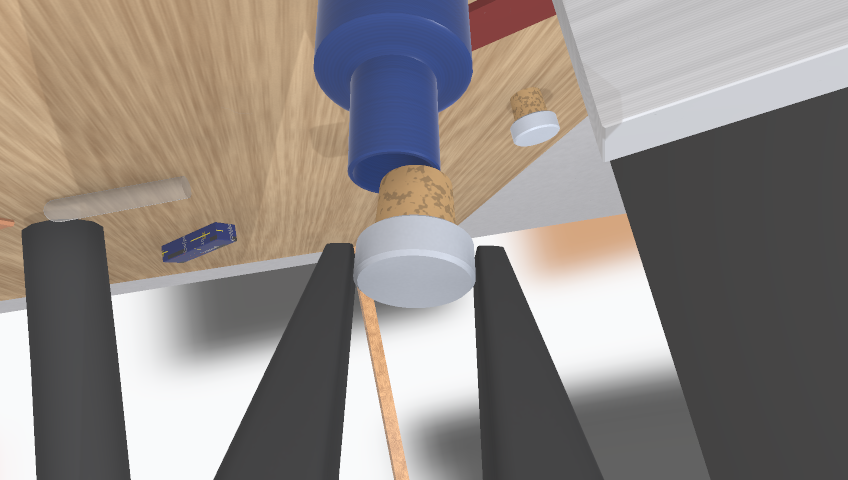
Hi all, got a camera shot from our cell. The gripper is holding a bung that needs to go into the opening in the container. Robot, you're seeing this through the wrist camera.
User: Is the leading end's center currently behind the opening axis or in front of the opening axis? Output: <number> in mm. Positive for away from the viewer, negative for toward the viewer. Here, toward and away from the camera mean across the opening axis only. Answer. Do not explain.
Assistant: 3.9
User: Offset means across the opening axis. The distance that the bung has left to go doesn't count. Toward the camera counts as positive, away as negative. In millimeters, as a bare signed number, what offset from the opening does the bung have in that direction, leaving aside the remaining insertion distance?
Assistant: -3.9
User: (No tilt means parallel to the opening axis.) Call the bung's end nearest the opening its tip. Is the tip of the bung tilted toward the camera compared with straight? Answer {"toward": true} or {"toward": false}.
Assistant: {"toward": false}
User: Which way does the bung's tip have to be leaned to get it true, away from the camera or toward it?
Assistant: Toward
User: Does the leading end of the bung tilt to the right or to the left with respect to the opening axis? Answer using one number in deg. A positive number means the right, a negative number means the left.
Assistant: 2
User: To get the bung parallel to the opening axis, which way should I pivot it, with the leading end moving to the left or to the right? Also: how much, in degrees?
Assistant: Left, 2°
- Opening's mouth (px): (394,175)
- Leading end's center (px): (416,188)
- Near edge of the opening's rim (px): (393,153)
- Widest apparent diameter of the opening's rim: 83 px
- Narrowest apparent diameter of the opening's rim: 40 px
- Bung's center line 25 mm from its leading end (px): (414,271)
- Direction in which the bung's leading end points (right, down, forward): [0.01, -0.85, 0.53]
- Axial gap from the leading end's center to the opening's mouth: 2.1 mm
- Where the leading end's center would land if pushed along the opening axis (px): (416,181)
